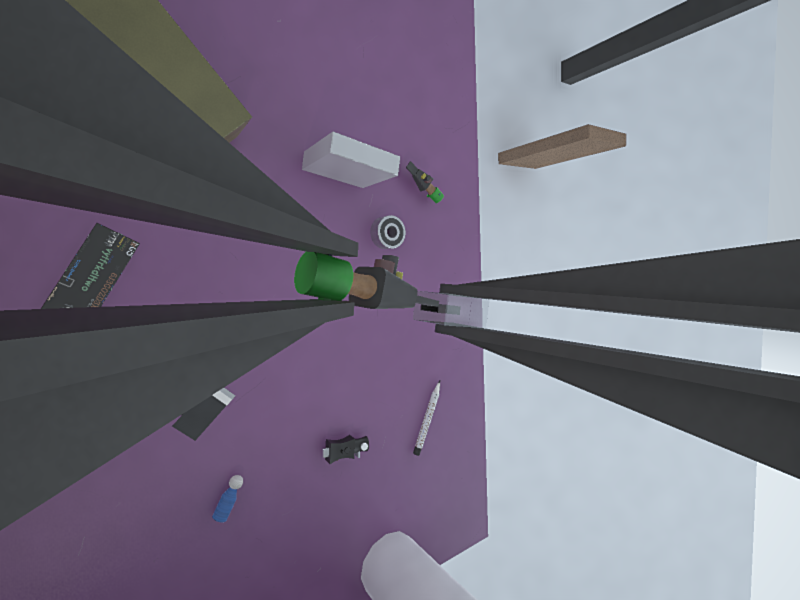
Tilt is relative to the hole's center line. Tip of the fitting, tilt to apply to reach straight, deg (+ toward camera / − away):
2.3°

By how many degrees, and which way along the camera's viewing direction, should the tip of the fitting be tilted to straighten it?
2.3° toward the camera

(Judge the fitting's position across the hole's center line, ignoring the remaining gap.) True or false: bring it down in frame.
True

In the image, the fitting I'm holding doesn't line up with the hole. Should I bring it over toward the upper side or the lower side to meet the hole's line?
lower

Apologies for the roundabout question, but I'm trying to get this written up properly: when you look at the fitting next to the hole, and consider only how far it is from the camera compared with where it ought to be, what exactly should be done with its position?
Move it farther from the camera

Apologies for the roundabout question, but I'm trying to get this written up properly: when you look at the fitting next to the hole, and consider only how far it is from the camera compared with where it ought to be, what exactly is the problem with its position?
It's too close to the camera

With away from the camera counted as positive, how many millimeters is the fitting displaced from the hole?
-4 mm

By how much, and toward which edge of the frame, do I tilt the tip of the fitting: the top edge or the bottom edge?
5.0° toward the top edge

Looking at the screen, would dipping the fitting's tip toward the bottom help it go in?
No

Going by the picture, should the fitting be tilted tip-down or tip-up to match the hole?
tip-up
